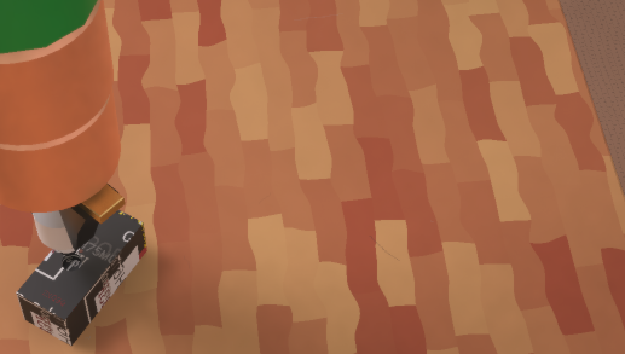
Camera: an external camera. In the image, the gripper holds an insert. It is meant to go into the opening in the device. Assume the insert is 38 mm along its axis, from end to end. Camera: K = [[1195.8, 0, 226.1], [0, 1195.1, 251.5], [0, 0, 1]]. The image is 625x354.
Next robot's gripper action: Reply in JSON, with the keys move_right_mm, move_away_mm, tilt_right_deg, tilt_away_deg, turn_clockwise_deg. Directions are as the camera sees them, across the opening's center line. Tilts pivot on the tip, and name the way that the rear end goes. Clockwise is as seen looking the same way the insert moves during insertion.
{"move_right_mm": 0.0, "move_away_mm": 0.0, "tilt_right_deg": 0, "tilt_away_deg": 0, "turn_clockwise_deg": 0}
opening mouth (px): (71, 262)
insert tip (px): (68, 248)
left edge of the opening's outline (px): (61, 264)
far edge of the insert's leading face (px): (67, 241)
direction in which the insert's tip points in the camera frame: [0.02, 0.56, 0.83]
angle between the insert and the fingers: 0°
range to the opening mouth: 64.2 cm
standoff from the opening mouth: 13.1 mm
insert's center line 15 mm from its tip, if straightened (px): (64, 232)
